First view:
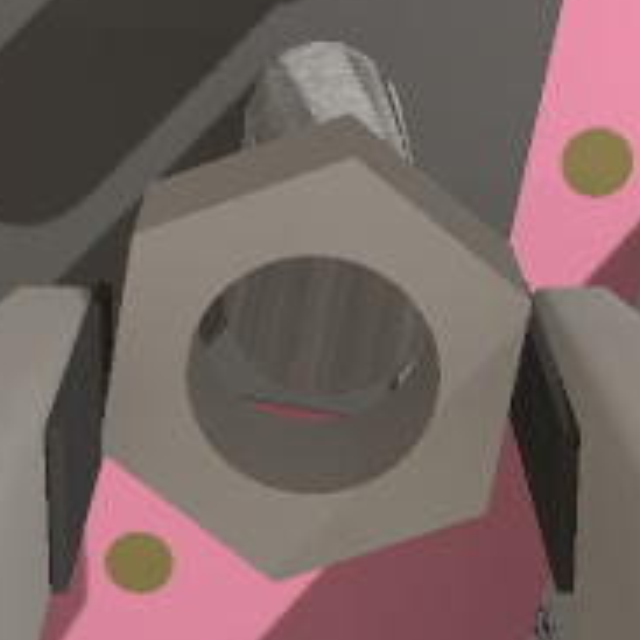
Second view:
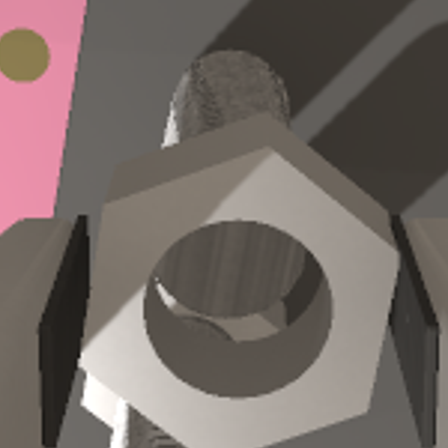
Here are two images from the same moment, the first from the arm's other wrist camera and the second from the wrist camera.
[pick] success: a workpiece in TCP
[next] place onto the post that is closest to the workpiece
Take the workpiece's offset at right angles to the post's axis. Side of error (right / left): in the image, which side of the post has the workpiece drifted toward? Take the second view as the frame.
Right
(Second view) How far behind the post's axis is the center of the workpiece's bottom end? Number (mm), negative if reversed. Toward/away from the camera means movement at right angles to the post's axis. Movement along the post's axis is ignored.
+0.1
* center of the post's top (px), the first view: (328, 297)
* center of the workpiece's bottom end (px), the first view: (312, 313)
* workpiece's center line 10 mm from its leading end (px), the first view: (312, 358)
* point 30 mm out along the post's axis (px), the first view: (332, 449)
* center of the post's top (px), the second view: (226, 246)
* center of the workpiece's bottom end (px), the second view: (238, 260)
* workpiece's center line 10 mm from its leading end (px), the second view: (238, 296)
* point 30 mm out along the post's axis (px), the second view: (223, 364)
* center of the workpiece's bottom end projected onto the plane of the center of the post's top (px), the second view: (238, 247)
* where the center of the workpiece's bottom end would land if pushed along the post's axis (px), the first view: (312, 296)
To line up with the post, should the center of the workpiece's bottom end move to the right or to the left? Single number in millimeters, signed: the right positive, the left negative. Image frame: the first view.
+1.1
